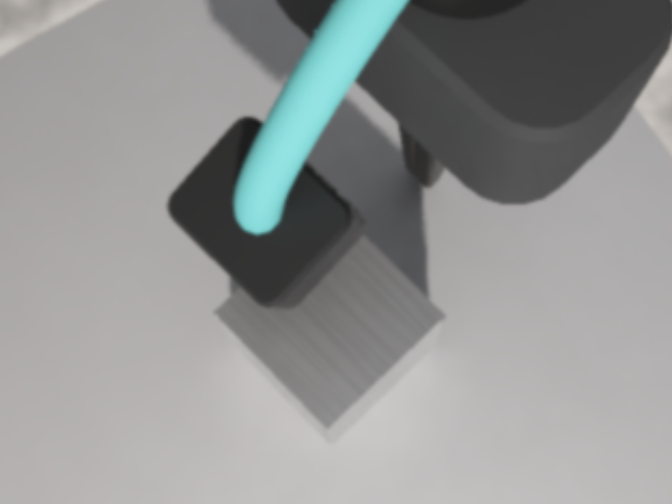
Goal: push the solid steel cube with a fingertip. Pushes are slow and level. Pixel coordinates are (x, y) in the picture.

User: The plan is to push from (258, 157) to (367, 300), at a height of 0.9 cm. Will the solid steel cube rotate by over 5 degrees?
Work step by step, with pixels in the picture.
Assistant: In the picture, it goes mostly down.
The center of mass is at (331, 331). Projected to the push's height, it's at (332, 342).
The push's line passes right of the center of mass.
Pushing down, right of the center of mass, turns it clockwise.
Answer: Yes.
